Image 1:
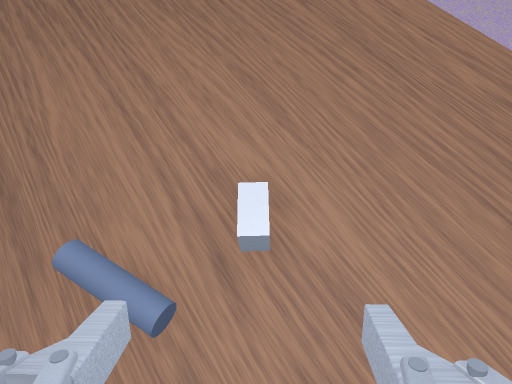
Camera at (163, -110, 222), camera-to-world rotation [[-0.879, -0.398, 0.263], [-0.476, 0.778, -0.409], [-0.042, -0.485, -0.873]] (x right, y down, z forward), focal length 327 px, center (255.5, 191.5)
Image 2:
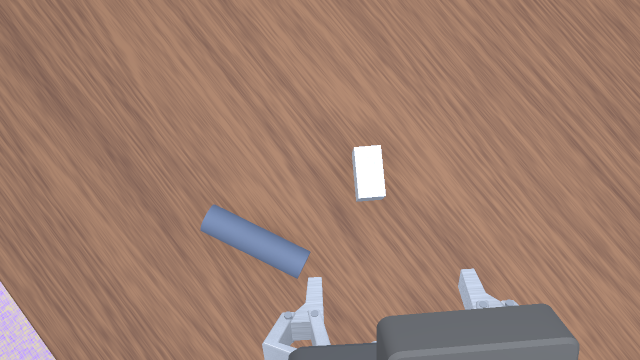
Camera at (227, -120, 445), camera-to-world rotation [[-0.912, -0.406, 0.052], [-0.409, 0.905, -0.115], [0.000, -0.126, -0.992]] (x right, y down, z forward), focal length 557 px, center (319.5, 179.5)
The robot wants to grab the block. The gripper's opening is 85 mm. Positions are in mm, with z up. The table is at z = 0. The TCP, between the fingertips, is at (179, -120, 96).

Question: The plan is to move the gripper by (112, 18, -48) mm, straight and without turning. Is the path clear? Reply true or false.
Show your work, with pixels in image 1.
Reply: Path of the gripper's tip: (243, 322) to (59, 263)
Height above the table: 96 mm to 48 mm
Nothing is in the way.
Answer: true

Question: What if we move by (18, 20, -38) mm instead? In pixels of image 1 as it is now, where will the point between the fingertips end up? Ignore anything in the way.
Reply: (193, 356)

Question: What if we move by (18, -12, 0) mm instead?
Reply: (218, 268)

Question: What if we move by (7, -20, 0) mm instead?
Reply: (252, 264)

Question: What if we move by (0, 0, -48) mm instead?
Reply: (251, 335)

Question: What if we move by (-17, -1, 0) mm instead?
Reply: (287, 345)

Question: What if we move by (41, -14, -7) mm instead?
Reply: (179, 245)

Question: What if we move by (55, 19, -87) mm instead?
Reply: (161, 325)

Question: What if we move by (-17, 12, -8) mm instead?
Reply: (269, 380)
